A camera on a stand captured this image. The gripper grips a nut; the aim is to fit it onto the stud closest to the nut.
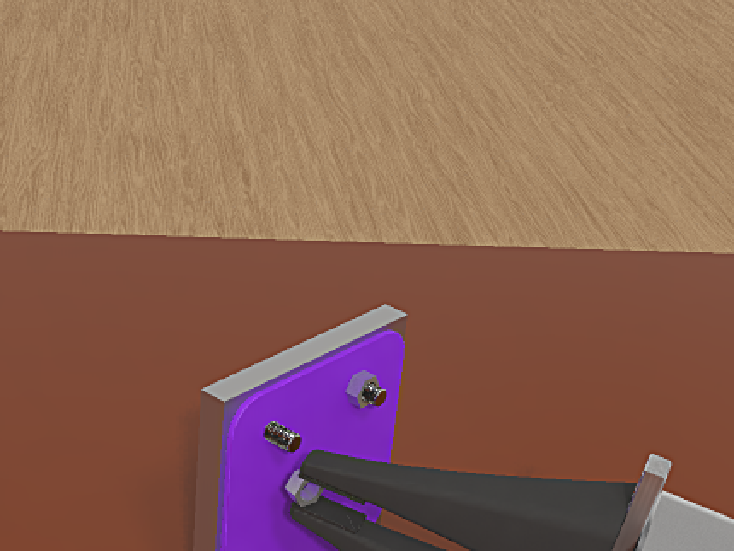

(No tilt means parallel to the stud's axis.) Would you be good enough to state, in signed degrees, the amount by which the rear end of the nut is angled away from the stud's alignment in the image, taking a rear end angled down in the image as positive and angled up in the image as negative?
+9°

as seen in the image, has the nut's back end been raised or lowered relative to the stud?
it's been lowered.

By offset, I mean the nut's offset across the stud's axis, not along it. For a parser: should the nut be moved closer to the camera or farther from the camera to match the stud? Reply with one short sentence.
It should be moved closer to the camera.

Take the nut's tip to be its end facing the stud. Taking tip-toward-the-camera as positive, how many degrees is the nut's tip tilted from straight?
-10 degrees

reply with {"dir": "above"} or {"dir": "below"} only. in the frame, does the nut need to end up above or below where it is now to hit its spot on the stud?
{"dir": "above"}
